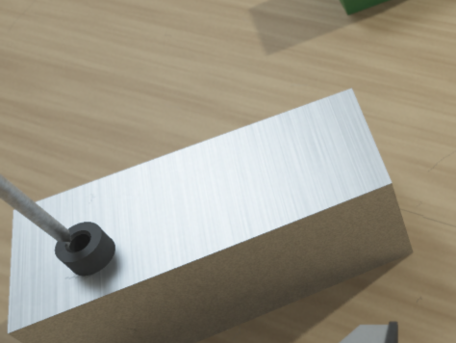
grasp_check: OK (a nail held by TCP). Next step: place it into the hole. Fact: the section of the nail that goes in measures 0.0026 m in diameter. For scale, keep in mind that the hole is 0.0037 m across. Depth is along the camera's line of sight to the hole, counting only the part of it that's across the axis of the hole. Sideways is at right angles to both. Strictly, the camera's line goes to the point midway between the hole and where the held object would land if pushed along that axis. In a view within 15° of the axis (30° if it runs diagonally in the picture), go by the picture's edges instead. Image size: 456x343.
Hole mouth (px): (78, 241)
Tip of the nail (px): (70, 241)
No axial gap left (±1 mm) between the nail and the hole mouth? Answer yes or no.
Yes
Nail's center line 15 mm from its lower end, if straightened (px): (22, 196)
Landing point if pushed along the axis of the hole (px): (70, 241)
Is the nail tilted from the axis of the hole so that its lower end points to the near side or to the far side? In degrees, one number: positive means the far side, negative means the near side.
17
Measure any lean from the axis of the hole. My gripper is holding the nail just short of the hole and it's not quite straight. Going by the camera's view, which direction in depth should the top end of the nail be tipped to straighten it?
Away from the camera
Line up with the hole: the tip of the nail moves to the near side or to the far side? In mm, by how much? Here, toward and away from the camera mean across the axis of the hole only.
Near side, 1.2 mm
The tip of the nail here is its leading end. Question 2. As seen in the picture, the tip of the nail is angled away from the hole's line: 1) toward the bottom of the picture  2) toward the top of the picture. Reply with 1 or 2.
2
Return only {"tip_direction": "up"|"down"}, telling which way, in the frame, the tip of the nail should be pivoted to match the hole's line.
{"tip_direction": "down"}
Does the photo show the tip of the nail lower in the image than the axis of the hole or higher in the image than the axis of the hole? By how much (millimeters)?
Lower, 0.9 mm
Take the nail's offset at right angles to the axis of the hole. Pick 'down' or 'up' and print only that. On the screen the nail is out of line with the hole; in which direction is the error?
down
